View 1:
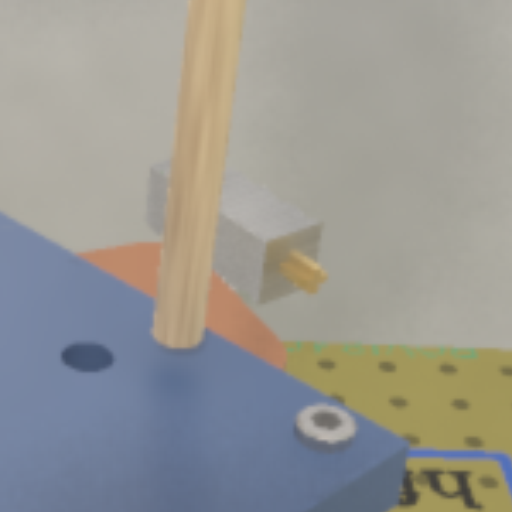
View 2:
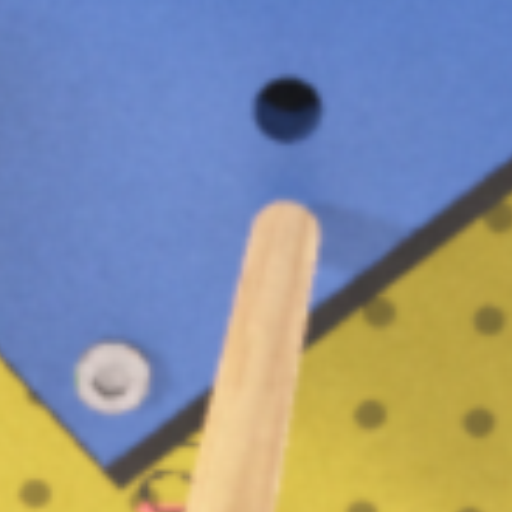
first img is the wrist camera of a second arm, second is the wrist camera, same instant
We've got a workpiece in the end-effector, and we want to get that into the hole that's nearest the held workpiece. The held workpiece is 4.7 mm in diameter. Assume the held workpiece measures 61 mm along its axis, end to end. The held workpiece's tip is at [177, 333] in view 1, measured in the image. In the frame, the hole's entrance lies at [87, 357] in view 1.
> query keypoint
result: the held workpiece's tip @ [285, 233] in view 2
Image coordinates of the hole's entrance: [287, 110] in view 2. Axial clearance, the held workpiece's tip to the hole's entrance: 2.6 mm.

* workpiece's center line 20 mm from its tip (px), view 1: [200, 146]
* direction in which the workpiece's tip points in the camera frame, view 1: [-0.06, 0.82, 0.56]
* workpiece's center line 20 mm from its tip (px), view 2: [263, 346]
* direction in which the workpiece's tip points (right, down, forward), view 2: [0.00, -0.23, 0.97]
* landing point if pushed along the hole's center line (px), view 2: [286, 221]
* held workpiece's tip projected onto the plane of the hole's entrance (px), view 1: [175, 357]
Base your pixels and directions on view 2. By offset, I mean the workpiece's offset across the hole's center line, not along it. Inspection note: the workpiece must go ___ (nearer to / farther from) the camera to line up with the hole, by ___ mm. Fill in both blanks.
Nearer to, 8.3 mm
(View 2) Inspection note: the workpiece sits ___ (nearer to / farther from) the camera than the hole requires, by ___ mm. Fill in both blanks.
Farther from, 8.3 mm
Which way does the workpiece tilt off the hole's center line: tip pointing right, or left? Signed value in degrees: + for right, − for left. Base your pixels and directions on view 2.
2
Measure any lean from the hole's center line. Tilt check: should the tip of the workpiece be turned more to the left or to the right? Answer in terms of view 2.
left
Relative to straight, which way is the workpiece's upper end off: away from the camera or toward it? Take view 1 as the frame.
Its upper end is off toward the camera.
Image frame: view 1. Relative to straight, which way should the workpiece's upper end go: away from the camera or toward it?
Its upper end should go away from the camera.
